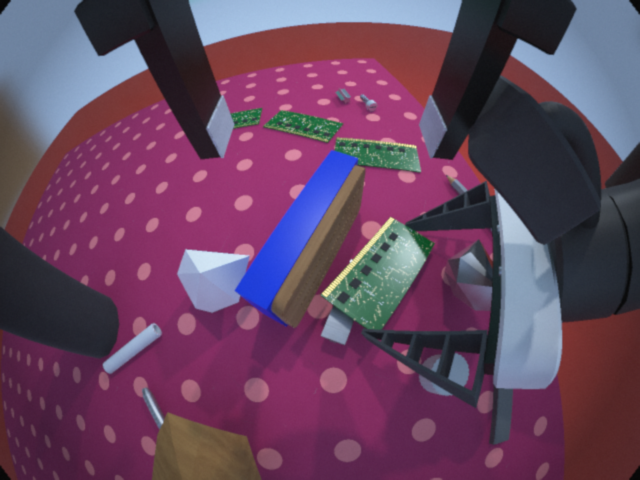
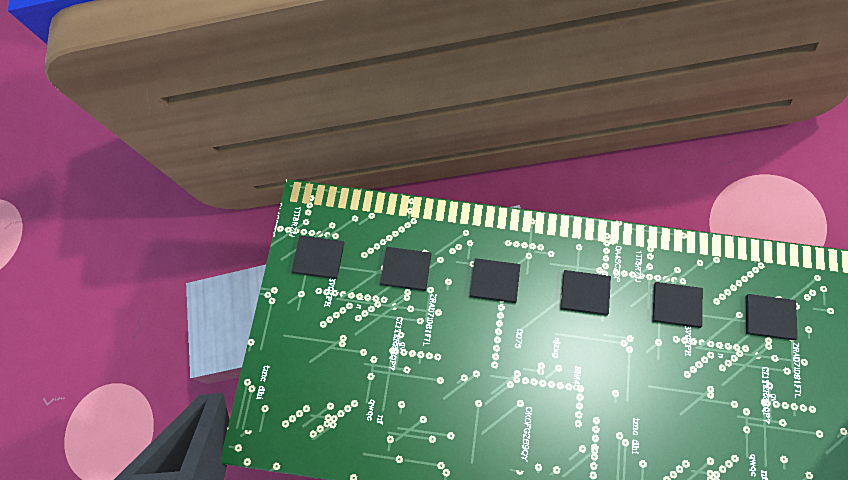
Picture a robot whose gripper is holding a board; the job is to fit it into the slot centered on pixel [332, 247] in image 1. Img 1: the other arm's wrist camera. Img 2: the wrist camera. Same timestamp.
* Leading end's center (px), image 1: (360, 251)
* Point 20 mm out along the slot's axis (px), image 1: (358, 258)
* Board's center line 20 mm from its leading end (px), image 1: (382, 265)
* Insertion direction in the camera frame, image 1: [-0.89, -0.38, 0.26]
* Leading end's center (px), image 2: (581, 217)
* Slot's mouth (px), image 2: (495, 102)
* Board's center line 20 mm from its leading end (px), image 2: (572, 337)
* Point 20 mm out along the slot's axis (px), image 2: (508, 215)
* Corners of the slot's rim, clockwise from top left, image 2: (221, 145), (806, 44), (802, 53), (228, 151)
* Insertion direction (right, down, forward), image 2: [-0.07, -0.93, 0.36]
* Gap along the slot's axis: 18.5 mm
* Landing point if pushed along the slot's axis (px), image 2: (565, 117)
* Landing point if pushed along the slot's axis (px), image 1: (339, 241)
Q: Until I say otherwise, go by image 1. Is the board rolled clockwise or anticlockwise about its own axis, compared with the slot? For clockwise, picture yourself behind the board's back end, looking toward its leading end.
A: Clockwise
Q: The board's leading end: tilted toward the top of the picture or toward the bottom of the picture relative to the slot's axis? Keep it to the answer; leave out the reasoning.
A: Up
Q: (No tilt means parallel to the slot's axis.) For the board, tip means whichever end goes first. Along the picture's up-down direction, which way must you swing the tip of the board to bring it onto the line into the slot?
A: Downward
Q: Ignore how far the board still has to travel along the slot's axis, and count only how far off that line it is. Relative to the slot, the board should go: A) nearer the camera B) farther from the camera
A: A
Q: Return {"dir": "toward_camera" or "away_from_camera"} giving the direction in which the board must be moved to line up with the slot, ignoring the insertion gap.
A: {"dir": "toward_camera"}
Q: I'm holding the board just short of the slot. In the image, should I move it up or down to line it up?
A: down
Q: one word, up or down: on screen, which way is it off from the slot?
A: up
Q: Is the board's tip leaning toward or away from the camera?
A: It's leaning away from the camera.
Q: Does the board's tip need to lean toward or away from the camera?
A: It needs to lean toward the camera.
